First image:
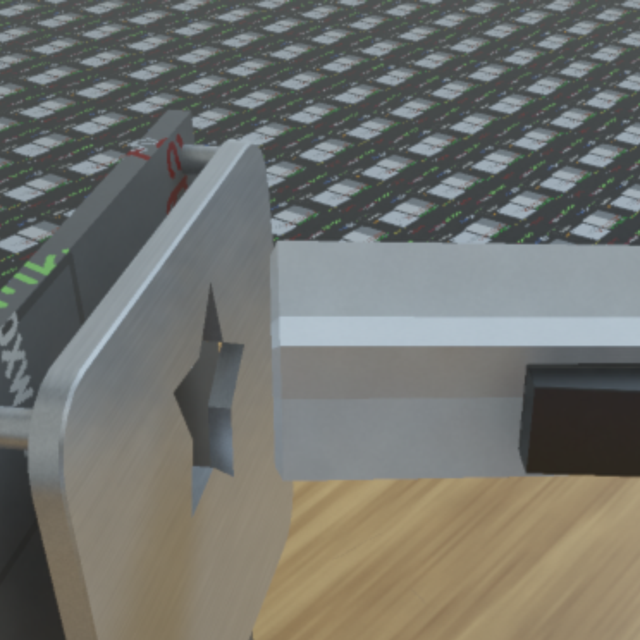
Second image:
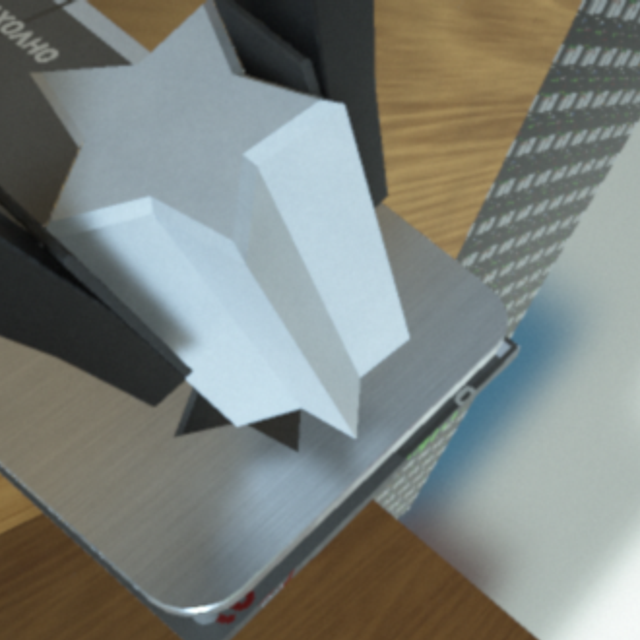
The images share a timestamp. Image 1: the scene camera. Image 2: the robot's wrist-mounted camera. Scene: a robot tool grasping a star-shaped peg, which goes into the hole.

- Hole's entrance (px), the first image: [212, 403]
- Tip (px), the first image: [272, 366]
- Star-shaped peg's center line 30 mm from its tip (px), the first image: [467, 365]
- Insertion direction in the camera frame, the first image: [-0.99, -0.08, 0.06]
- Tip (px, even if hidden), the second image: [312, 359]
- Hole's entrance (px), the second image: [252, 374]
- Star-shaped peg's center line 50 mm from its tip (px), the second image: [215, 198]
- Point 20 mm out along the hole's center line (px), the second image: [240, 317]
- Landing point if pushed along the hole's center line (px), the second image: [314, 391]
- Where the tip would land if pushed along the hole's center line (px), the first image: [193, 360]

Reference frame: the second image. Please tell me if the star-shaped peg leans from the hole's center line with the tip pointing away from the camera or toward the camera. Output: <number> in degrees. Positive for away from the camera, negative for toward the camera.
6.7

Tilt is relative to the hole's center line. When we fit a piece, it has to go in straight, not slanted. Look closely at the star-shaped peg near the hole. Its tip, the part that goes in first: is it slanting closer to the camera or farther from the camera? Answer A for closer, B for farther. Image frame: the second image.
B

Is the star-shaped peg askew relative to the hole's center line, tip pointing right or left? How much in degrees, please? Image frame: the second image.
Right, 13.0°

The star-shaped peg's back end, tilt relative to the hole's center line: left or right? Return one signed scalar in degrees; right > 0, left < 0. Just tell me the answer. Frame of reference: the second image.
-13.0

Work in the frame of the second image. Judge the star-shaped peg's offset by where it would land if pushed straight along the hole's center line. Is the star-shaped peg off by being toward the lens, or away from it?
Toward the lens, 5.1 mm.

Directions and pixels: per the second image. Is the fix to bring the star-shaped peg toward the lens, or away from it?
Away from the lens, 5.1 mm.

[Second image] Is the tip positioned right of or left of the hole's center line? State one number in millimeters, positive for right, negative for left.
11.8

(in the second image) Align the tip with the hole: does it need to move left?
Yes

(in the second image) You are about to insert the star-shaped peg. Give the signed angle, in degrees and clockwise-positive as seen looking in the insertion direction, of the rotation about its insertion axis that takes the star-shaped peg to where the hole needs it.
-2.9°

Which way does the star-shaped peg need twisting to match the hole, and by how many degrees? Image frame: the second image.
Counterclockwise, 2.9°
